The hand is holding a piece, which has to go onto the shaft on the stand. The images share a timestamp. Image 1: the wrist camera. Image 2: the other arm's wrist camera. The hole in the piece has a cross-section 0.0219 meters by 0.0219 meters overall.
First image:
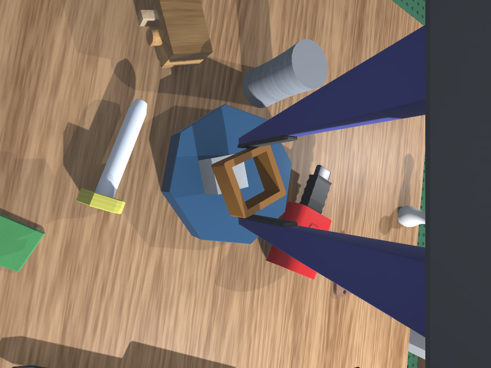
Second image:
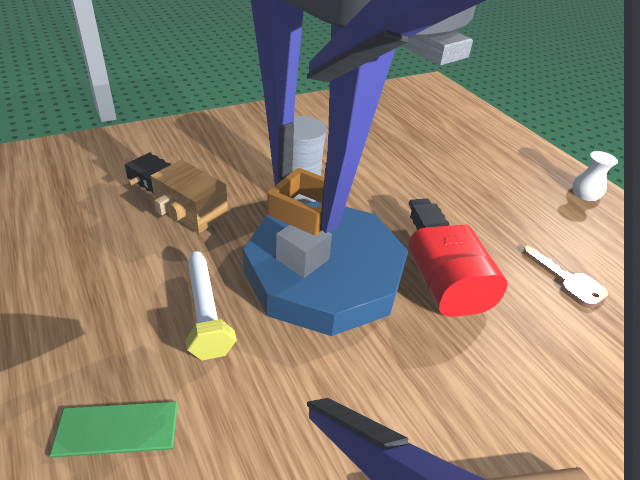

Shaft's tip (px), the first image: (230, 173)
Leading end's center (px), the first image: (242, 180)
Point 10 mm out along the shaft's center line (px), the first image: (239, 172)
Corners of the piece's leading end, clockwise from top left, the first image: (210, 164), (254, 145), (271, 193), (230, 216)
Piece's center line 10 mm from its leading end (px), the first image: (253, 179)
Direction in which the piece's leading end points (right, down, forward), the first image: [-0.55, 0.01, 0.84]
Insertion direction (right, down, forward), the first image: [-0.52, 0.00, 0.85]
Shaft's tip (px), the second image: (304, 233)
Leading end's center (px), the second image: (306, 211)
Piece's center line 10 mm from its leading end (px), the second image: (307, 194)
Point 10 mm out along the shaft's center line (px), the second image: (305, 219)
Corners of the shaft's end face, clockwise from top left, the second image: (276, 233), (303, 216), (332, 233), (305, 252)
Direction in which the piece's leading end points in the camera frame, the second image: [-0.09, 0.77, 0.64]
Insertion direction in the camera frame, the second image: [-0.07, 0.75, 0.66]
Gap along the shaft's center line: 19.5 mm
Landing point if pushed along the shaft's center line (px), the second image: (304, 240)
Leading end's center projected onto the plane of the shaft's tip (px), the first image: (225, 180)
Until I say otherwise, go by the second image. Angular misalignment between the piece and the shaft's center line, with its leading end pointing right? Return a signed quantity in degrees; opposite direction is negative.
-0.9
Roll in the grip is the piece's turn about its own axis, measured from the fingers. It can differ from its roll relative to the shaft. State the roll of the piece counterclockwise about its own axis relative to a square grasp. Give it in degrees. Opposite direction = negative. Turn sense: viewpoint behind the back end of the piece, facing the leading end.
23.1
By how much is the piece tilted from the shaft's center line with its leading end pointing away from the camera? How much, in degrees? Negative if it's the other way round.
-1.6
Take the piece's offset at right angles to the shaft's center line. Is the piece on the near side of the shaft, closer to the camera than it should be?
Yes
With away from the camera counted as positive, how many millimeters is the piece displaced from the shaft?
-5.4 mm
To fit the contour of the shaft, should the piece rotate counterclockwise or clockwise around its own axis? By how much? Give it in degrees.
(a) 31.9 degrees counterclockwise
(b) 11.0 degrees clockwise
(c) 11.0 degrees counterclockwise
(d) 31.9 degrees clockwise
b
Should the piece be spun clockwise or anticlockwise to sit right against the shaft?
clockwise
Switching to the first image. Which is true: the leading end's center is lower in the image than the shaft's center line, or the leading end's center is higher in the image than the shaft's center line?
Lower
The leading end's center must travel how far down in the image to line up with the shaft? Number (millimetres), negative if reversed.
-4.1
